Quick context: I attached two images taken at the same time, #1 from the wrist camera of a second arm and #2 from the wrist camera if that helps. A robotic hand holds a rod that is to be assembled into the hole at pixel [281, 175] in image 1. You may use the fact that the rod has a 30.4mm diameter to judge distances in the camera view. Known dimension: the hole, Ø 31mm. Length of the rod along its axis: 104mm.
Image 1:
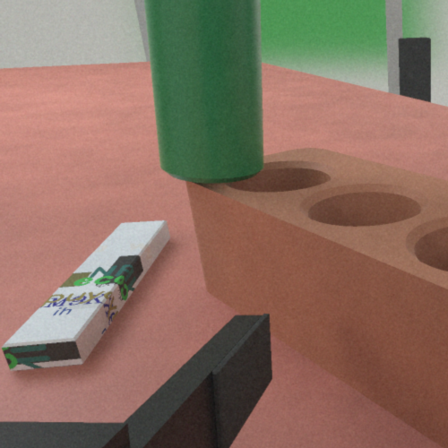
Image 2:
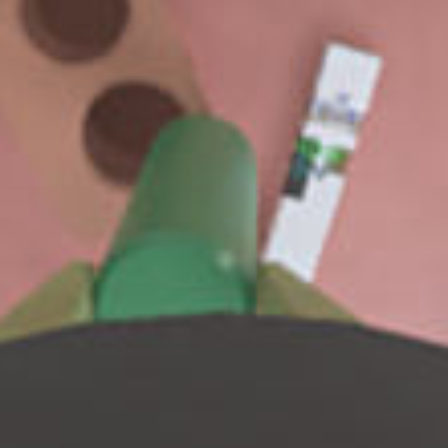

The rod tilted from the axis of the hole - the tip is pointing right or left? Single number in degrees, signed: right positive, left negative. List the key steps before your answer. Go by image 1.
Tip at x=214, y=171
30 mm back along its center line: x=208, y=72
If it were straight, that would be at x=197, y=72
The difference has a component of 10.9 px right
At about 3.63 px/mm, that's 10.9 / 3.63 = 3.0 mm
Its tail end leans asin(3.0 / 30) = 6° that way, so its tip points left
Final answer: -6
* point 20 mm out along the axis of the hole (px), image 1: x=273, y=111
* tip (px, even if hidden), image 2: x=202, y=163
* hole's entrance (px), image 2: x=134, y=136
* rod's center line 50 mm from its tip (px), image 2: x=191, y=218
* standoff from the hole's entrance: 1.5 mm
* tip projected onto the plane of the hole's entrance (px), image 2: x=202, y=162
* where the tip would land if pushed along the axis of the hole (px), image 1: x=214, y=175
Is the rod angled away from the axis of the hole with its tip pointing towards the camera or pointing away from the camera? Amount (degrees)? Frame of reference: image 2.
away, 1°
